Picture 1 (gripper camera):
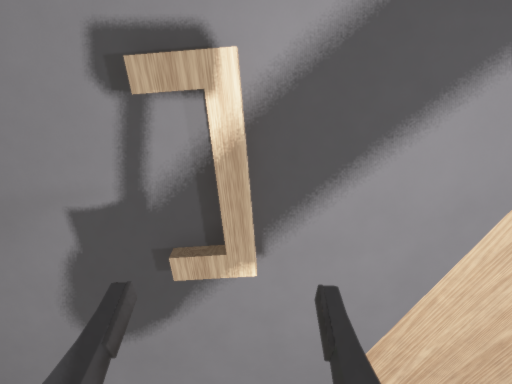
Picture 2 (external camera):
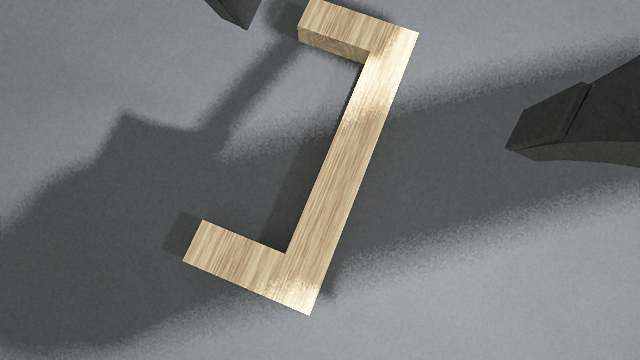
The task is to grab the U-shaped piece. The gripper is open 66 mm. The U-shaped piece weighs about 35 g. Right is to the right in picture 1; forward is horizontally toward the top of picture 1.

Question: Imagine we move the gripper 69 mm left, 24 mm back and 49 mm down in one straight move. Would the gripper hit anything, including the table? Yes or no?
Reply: No

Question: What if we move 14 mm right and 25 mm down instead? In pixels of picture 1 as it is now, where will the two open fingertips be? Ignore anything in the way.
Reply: [188, 250] and [338, 252]

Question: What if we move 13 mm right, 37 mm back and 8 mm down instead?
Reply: [184, 343] and [334, 346]

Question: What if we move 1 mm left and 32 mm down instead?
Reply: [158, 240] and [300, 243]

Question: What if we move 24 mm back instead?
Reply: [144, 336] and [311, 338]

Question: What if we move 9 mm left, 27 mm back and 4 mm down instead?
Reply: [126, 333] and [286, 336]

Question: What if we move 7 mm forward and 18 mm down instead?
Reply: [149, 245] and [309, 248]

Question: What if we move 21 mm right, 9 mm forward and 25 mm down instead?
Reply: [201, 231] and [355, 234]

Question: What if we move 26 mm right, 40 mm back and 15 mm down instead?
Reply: [216, 334] and [359, 336]
